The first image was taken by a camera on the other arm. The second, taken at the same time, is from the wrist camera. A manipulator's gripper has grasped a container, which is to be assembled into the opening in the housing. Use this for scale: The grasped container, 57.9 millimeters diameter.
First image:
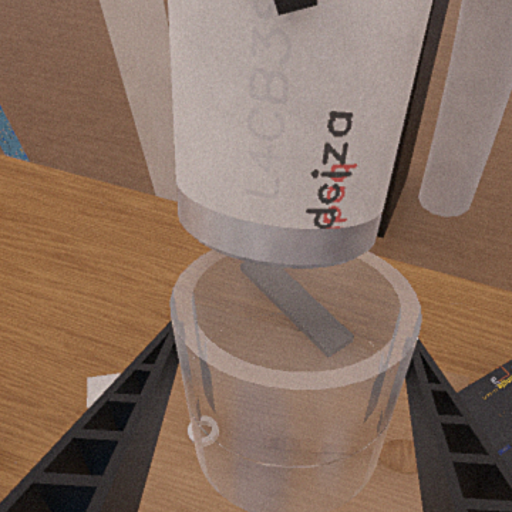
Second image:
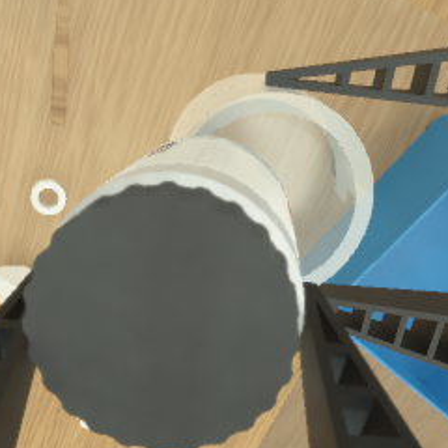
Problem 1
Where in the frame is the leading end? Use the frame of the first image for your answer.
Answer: [278, 226]
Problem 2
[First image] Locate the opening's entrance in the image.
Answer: [297, 297]
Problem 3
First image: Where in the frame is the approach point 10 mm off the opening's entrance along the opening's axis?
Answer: [299, 267]
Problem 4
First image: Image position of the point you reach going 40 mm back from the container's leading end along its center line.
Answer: [294, 64]
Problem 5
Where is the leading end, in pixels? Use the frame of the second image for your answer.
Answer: [201, 229]
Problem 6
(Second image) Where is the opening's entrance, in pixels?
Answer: [266, 205]
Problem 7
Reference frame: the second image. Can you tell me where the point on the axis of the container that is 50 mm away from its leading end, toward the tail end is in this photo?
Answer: [181, 276]
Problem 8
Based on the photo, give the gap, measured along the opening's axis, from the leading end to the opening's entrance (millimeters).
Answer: 9.6 mm
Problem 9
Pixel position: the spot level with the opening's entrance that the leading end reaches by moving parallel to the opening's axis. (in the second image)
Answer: [200, 220]
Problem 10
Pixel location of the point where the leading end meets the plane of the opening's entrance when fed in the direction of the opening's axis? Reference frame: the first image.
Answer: [278, 255]
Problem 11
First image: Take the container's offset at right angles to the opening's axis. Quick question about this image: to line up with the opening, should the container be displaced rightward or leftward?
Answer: It should be displaced rightward.
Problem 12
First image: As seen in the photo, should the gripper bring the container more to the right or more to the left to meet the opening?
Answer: It should bring it more to the right.
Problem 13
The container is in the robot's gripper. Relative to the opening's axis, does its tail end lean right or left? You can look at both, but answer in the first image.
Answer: right
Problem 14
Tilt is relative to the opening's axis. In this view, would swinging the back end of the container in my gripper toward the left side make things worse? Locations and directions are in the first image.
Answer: No
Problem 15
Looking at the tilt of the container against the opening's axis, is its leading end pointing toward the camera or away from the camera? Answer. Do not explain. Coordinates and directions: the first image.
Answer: toward
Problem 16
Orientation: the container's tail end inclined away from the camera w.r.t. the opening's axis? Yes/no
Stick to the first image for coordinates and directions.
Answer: yes
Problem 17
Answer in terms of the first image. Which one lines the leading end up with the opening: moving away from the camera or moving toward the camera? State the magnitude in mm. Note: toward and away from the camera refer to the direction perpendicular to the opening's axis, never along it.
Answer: toward, 21.5 mm
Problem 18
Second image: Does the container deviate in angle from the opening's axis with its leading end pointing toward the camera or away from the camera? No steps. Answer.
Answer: away
